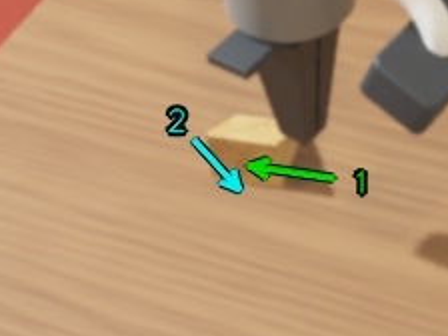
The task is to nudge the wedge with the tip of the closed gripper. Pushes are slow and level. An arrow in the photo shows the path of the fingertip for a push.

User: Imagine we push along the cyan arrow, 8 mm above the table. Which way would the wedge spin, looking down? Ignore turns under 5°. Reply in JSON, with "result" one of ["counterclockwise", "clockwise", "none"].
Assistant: {"result": "counterclockwise"}
